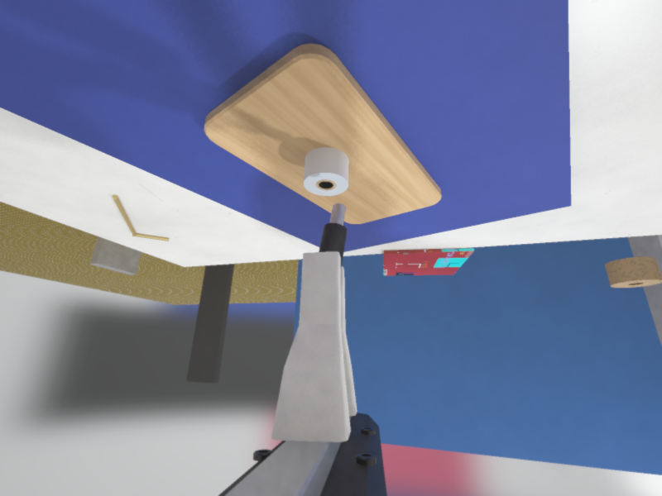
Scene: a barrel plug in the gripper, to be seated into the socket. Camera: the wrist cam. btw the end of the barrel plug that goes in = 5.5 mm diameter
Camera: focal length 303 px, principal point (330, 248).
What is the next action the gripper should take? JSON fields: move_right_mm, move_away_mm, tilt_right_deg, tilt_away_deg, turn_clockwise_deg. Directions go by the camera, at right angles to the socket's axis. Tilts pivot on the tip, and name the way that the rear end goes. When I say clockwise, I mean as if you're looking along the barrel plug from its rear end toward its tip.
{"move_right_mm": -5.9, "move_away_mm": 2.9, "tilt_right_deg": 8, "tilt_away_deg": 7, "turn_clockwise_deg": 0}
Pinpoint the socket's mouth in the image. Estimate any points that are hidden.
(326, 185)
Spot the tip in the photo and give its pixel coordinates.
(339, 205)
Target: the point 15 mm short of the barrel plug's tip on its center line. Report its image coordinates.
(333, 238)
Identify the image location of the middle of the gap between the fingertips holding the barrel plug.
(325, 263)
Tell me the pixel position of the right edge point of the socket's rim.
(333, 185)
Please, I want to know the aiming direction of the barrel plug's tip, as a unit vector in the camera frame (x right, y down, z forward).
[0.16, -0.89, 0.43]
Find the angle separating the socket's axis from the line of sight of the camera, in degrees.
59
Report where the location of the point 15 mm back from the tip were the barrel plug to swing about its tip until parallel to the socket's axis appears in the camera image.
(339, 240)
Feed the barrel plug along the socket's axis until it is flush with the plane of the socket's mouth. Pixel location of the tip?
(340, 181)
